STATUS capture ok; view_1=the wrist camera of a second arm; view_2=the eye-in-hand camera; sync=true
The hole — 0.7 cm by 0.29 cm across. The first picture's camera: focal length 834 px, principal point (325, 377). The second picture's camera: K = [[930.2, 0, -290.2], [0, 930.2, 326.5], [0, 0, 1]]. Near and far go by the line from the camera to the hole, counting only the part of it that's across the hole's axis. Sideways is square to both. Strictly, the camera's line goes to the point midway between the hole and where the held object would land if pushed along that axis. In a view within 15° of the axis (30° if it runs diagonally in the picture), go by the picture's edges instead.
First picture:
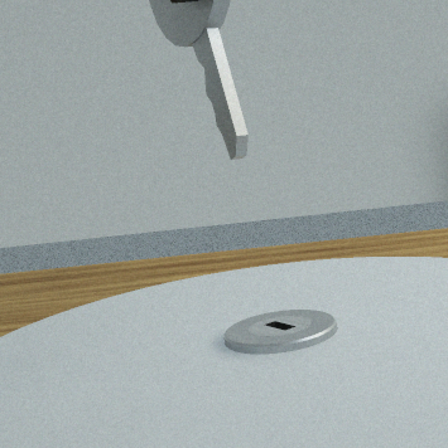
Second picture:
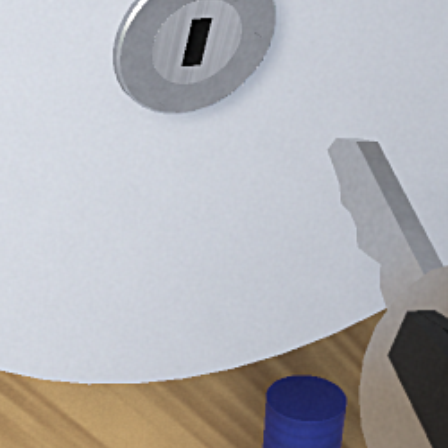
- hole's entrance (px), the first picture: (279, 325)
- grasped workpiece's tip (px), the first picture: (238, 157)
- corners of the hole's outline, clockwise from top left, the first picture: (263, 325), (274, 321), (296, 326), (285, 330)
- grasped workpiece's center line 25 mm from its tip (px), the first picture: (200, 22)
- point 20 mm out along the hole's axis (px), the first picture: (265, 225)
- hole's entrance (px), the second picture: (196, 42)
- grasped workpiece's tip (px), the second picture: (342, 144)
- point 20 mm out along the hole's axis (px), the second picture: (263, 94)
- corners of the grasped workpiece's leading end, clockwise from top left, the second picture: (336, 137), (357, 138), (347, 150), (327, 150)
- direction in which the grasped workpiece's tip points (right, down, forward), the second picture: [0.04, -0.82, 0.57]
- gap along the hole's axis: 33 mm
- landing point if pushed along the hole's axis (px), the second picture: (215, 48)
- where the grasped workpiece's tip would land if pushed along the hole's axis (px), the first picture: (264, 329)
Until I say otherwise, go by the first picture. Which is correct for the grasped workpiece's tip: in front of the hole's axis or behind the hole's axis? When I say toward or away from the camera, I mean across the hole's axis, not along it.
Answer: in front
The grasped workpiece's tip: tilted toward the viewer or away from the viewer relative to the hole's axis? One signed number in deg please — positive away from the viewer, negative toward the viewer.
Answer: -18
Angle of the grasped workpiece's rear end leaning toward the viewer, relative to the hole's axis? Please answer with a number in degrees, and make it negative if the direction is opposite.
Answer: -18
